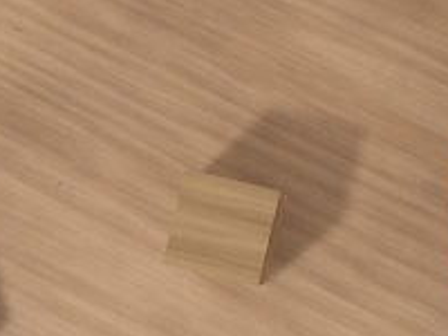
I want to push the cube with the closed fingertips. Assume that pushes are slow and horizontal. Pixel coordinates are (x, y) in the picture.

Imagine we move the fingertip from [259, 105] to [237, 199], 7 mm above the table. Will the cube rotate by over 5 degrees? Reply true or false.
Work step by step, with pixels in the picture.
In the picture, it goes mostly down.
The center of mass is at [226, 228].
The push's line passes through the center of mass.
Pushing down, through the center of mass, slides it with almost no turn.
Answer: false
